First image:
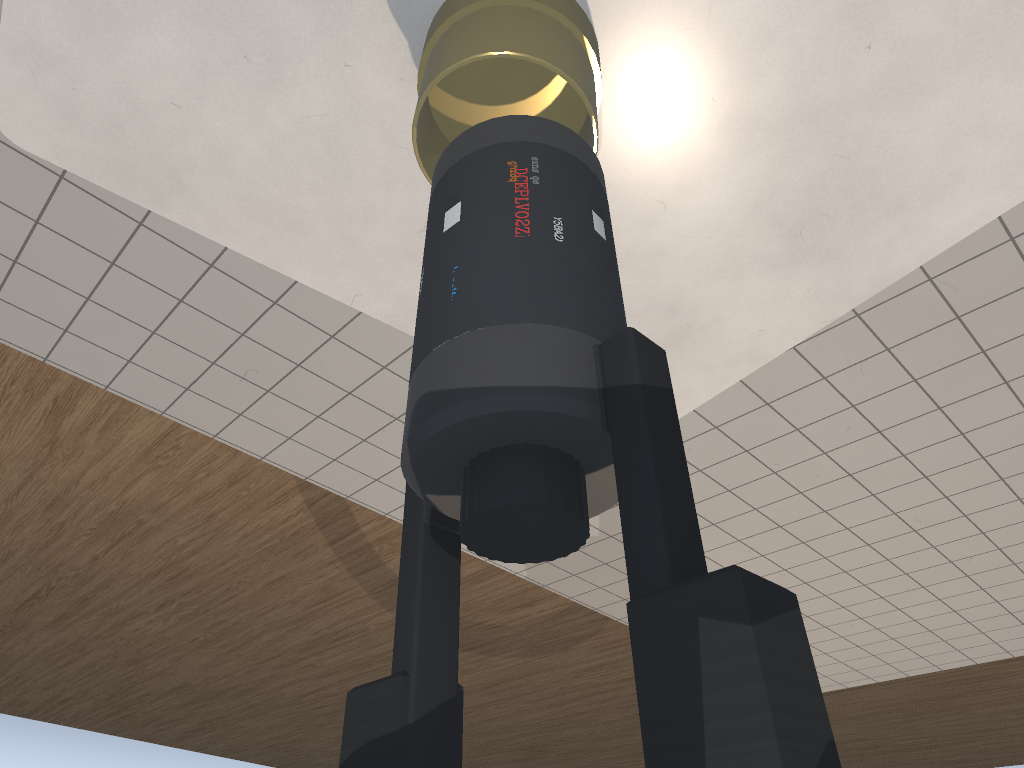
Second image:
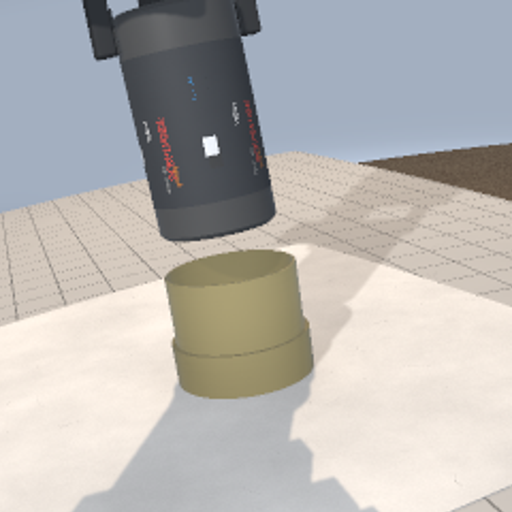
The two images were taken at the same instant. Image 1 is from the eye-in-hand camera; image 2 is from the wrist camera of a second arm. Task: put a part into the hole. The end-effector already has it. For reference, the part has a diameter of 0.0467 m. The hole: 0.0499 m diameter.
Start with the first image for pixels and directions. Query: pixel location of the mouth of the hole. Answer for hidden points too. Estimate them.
[504, 145]
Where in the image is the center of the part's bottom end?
[518, 190]
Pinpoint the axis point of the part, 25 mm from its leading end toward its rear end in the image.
[519, 251]
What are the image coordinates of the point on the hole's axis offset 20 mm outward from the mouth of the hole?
[501, 188]
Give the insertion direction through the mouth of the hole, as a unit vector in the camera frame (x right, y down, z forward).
[0.04, -0.77, 0.63]
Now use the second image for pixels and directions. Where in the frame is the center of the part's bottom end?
[219, 227]
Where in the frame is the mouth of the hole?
[229, 266]
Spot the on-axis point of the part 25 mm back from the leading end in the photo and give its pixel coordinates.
[206, 166]
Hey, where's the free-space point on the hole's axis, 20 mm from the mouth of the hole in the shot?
[221, 218]
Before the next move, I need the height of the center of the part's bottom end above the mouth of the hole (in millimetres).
15.3
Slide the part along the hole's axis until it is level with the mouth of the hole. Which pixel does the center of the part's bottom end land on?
[225, 263]
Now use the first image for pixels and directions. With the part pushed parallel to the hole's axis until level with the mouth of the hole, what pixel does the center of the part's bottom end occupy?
[520, 158]
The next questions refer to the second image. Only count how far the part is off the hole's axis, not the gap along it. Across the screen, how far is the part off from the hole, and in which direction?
1.5 mm to the left
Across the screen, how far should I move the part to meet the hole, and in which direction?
1.5 mm to the right
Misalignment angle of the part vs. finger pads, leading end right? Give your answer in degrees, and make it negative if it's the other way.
+2
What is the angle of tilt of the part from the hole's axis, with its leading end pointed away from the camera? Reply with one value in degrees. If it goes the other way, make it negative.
-1
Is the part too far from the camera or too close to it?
Too far from the camera, by 5.8 mm.
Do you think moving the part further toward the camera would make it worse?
No
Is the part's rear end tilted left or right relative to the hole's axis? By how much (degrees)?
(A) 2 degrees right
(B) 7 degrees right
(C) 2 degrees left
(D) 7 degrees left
C
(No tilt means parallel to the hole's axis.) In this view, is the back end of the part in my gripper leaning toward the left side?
Yes
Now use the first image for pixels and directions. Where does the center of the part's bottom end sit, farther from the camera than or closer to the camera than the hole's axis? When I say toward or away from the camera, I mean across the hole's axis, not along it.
farther
